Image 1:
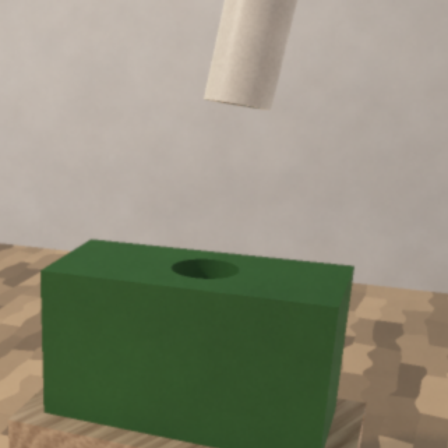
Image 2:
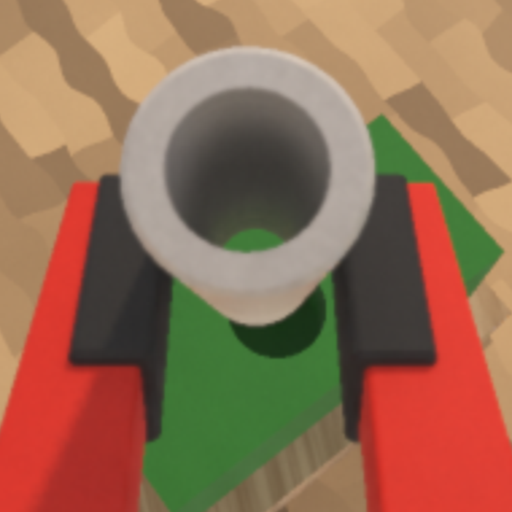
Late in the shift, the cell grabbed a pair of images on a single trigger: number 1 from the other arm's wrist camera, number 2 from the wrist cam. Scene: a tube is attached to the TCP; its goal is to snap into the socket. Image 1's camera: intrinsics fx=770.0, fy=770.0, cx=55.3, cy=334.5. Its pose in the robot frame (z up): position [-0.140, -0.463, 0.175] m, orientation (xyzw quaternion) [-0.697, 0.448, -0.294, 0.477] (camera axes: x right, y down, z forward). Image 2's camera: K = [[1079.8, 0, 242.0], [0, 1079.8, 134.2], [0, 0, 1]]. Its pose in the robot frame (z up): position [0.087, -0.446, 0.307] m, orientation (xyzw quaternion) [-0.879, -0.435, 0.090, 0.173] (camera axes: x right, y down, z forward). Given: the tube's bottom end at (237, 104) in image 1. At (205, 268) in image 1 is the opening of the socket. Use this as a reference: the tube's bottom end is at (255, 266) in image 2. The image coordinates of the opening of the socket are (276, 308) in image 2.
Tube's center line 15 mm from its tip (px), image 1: (252, 39)
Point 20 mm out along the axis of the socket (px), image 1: (209, 193)
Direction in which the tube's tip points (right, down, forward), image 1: [-0.16, 0.94, 0.29]
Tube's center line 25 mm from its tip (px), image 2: (254, 251)
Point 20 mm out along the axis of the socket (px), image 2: (279, 279)
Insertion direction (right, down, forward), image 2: [0.01, 0.38, 0.92]
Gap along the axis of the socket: 41.7 mm
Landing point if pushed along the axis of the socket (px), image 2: (254, 329)
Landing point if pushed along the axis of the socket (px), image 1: (226, 270)

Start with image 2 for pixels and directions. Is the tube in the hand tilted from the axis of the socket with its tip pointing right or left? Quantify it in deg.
0.6 degrees right

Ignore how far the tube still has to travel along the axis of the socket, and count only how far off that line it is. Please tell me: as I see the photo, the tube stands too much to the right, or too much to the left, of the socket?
Too much to the left

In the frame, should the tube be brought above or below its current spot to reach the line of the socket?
Above

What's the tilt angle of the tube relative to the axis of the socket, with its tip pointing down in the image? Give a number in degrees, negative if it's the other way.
-11.4

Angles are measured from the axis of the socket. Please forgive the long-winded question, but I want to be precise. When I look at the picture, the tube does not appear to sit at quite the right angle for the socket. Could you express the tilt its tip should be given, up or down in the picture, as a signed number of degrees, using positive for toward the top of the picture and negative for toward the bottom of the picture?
-11.4°

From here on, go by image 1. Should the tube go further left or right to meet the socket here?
left

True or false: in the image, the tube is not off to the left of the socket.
True

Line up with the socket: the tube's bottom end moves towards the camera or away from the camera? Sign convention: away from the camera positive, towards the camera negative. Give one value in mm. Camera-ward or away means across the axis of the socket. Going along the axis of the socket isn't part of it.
0.7
